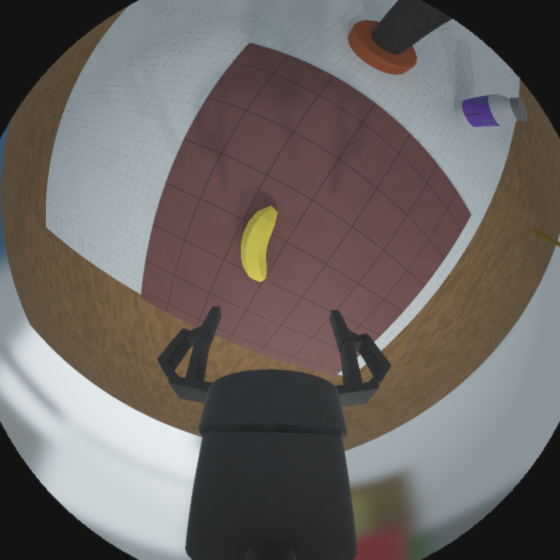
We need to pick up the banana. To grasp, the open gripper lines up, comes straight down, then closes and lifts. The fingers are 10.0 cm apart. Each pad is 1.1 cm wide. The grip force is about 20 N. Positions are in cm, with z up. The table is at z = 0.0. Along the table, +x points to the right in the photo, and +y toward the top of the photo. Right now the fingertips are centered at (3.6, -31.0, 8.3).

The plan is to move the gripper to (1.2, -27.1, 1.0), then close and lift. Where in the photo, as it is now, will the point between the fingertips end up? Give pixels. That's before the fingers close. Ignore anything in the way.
(255, 245)

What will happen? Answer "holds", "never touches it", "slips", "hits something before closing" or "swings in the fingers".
holds

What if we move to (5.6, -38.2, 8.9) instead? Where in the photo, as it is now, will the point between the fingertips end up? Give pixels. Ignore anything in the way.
(295, 366)

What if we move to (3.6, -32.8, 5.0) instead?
(276, 308)
